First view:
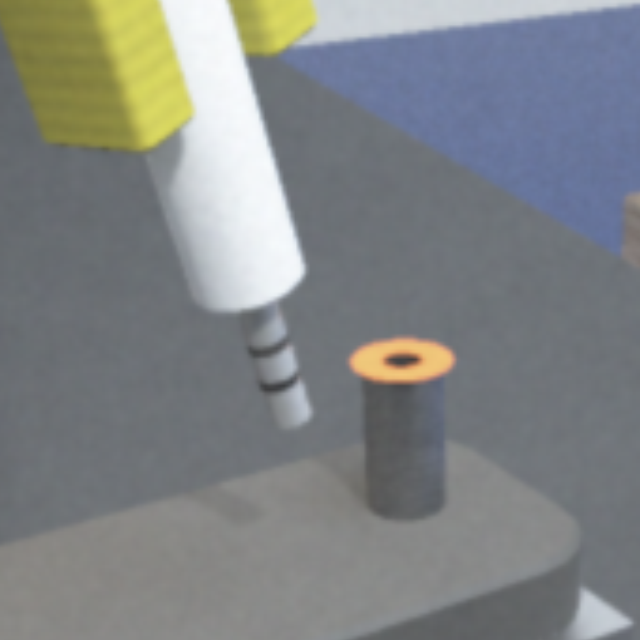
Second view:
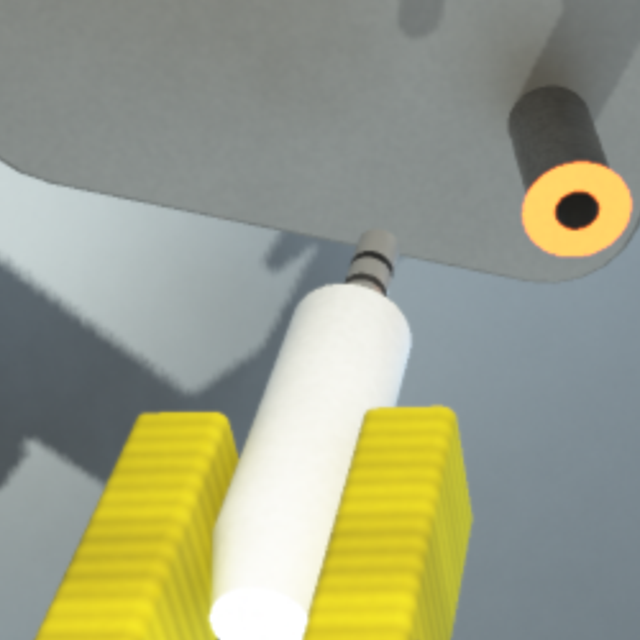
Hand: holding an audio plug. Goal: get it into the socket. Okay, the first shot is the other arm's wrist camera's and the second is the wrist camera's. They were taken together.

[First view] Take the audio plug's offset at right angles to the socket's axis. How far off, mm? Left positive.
10.1 mm

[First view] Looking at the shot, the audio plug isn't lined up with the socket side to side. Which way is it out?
Left

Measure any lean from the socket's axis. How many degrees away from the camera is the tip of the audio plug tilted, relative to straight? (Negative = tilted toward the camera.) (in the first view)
8°

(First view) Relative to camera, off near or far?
Near

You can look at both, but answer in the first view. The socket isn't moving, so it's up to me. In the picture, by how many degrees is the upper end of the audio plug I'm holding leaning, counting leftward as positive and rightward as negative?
11°

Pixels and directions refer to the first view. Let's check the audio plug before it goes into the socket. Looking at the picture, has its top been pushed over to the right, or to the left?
Left

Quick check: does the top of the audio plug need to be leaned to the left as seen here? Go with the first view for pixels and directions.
No.
